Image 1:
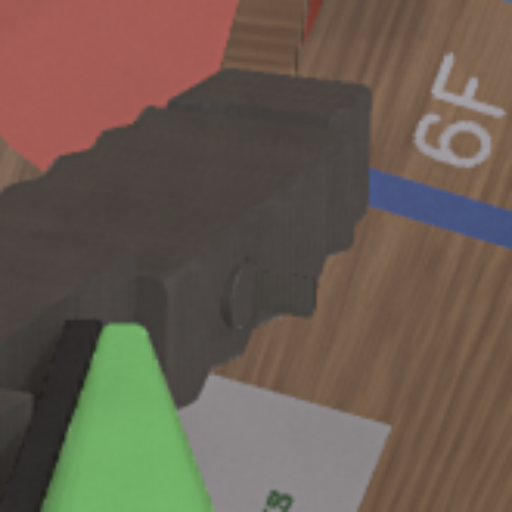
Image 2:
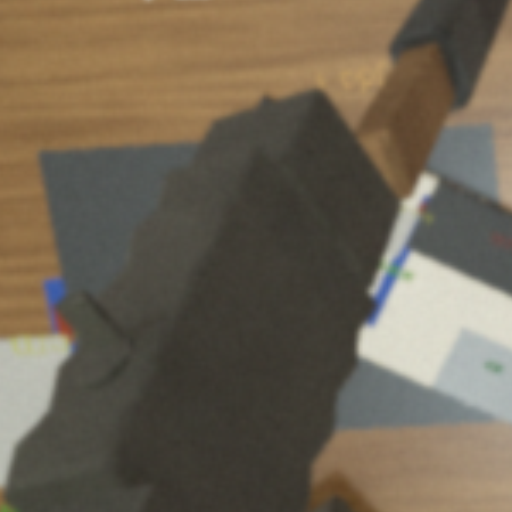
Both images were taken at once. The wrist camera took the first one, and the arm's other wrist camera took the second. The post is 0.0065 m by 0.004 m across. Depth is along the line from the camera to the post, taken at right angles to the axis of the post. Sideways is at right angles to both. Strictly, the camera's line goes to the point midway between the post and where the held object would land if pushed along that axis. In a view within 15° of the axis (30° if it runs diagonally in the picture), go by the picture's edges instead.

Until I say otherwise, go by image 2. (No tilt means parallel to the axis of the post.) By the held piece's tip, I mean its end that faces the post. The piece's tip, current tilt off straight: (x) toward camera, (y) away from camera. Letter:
x

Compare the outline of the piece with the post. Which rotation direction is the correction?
Clockwise

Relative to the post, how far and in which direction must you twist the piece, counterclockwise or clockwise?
Twist it 7° clockwise.

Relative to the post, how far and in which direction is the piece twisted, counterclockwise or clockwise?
It's twisted 7° counterclockwise.

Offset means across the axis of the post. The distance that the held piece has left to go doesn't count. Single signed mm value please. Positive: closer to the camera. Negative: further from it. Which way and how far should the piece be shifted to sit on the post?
-1

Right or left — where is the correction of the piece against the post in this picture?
Right

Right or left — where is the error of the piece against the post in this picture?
Left

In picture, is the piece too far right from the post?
No
